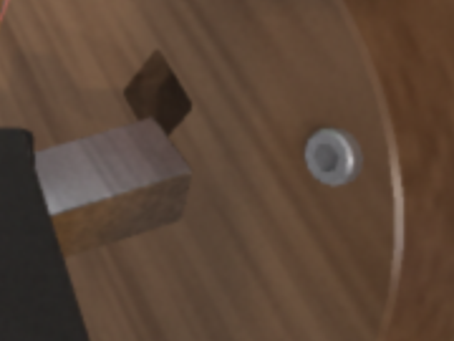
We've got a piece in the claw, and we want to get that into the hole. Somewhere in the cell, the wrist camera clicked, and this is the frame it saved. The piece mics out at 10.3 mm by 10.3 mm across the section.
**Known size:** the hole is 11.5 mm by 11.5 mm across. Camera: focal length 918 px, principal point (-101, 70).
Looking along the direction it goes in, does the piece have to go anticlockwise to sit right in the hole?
No
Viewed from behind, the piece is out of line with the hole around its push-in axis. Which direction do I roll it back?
Clockwise
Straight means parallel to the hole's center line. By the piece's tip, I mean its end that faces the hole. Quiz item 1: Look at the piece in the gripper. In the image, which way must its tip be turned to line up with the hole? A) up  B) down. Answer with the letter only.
B
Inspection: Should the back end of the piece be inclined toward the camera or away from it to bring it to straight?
The back end should be inclined 15° toward the camera.
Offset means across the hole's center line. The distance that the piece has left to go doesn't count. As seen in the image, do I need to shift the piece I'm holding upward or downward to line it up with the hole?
upward
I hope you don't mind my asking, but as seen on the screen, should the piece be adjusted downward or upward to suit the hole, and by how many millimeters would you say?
Upward, 9.8 mm
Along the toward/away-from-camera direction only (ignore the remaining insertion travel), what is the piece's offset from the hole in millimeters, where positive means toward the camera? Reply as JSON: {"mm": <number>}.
{"mm": 14.9}
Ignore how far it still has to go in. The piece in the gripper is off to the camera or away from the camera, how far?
To the camera, 14.9 mm.
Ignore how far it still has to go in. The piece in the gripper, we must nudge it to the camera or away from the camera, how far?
Away from the camera, 14.9 mm.
